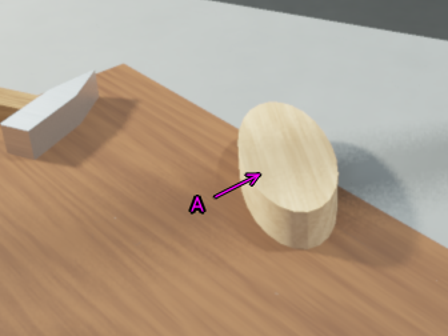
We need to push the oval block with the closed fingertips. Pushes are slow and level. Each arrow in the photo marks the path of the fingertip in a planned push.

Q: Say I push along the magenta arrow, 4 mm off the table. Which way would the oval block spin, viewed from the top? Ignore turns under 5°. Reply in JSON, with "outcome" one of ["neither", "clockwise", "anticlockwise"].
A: {"outcome": "clockwise"}
